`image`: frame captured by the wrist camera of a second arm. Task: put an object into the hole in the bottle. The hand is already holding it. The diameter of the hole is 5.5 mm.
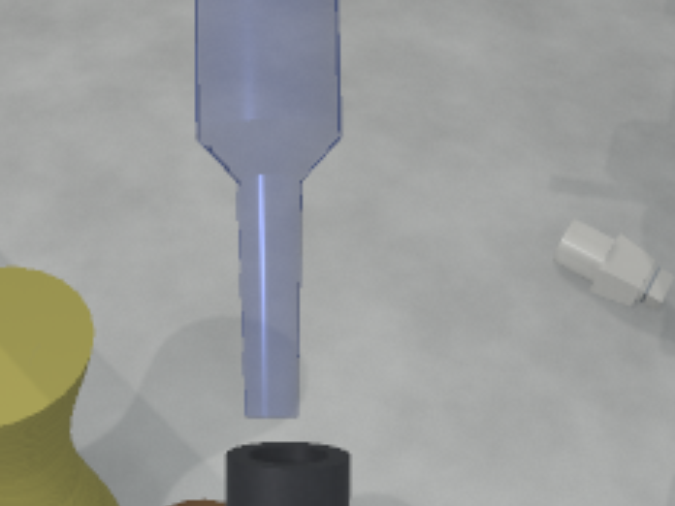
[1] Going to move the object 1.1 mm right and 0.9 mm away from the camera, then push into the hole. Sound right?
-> Not yet. Tilt the object's rear end 8 degrees towards the camera, pivoting on its leading end. Then make that move, and slide it straight in.
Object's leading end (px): [271, 416]
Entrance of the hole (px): [288, 454]
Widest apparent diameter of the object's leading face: 52 px
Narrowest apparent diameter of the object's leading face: 3 px
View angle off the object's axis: 87 degrees
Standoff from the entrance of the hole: 2.7 mm
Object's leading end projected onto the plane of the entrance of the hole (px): [271, 457]
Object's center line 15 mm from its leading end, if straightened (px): [272, 184]
